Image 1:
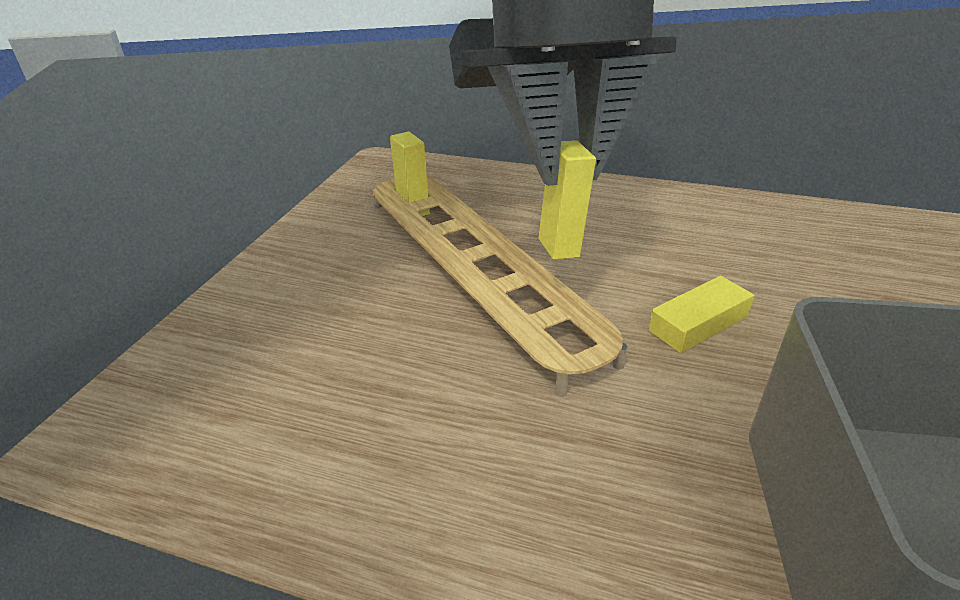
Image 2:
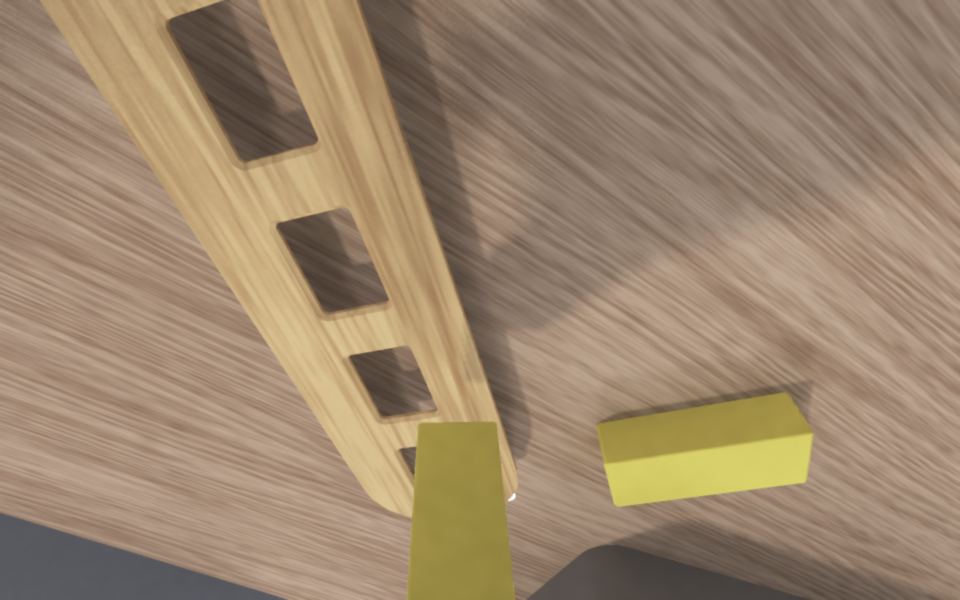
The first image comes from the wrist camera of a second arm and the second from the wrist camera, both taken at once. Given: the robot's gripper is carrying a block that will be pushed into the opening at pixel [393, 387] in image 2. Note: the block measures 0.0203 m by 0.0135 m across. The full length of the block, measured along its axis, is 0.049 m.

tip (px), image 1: [558, 248]
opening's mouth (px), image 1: [529, 297]
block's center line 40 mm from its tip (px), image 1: [570, 168]
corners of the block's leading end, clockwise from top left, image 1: [539, 239], [563, 237], [578, 257], [553, 259]
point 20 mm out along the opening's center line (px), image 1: [530, 262]
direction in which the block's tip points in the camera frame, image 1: [-0.05, 0.82, 0.57]
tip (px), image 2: [457, 456]
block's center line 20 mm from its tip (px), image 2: [459, 567]
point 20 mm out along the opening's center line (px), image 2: [376, 463]
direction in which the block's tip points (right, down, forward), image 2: [-0.04, -0.58, 0.81]
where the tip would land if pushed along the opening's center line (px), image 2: [463, 373]
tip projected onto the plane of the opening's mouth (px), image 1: [556, 285]
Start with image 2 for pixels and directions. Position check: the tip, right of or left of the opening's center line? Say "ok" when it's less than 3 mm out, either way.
right
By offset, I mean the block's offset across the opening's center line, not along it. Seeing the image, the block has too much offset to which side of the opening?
The right
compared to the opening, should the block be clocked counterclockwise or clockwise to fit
counterclockwise
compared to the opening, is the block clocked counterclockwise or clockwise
clockwise
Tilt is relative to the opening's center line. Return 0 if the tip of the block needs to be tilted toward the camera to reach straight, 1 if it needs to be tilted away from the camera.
0
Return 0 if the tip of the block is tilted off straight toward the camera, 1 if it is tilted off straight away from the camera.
1
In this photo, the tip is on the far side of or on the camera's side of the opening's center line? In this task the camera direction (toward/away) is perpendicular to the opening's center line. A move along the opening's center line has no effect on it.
camera's side
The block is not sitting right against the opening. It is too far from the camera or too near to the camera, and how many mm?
Too near to the camera, by 7.4 mm.
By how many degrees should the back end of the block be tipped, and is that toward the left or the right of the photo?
4.3°, toward the left.
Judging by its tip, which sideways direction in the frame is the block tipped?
Left
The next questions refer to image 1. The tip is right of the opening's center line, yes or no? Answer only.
yes
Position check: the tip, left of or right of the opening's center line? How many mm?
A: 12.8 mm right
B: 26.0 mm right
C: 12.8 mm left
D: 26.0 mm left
A
